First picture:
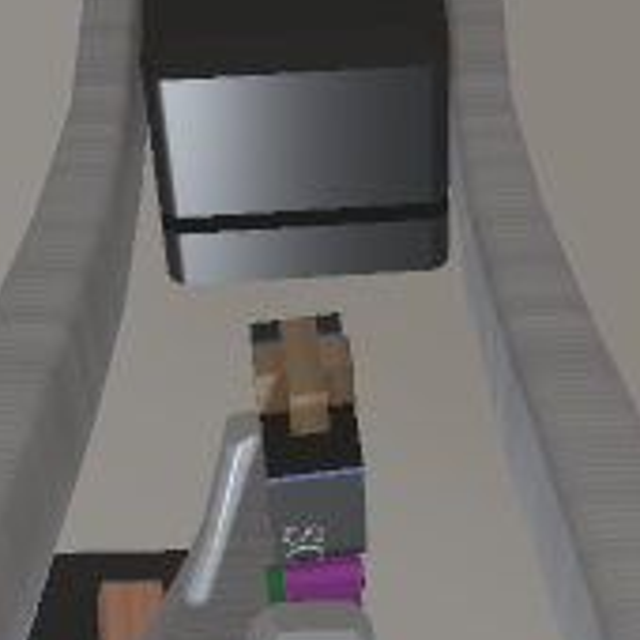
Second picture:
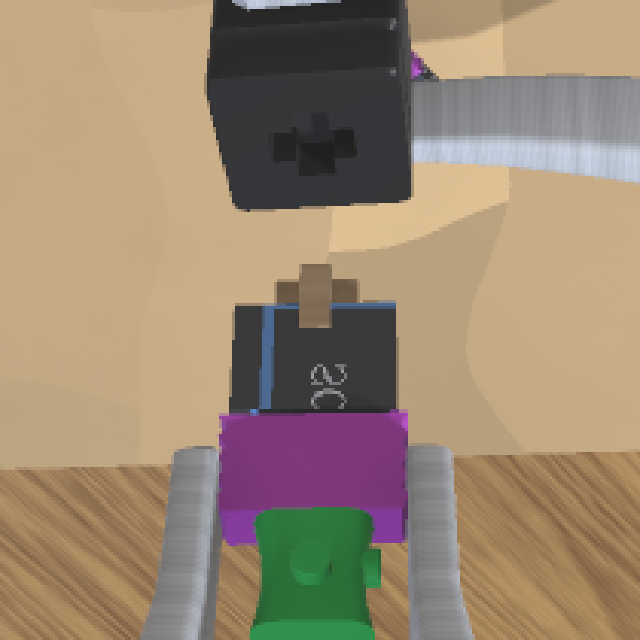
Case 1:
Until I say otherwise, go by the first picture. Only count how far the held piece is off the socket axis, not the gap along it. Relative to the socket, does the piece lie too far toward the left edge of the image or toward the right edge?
It lies too far toward the left edge.

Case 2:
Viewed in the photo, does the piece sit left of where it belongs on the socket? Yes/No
Yes

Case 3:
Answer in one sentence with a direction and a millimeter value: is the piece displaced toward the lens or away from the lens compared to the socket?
It is displaced 1.4 mm toward the lens.

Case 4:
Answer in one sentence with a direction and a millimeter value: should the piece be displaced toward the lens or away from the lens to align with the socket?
It should be displaced 1.4 mm away from the lens.

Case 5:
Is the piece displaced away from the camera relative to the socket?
No
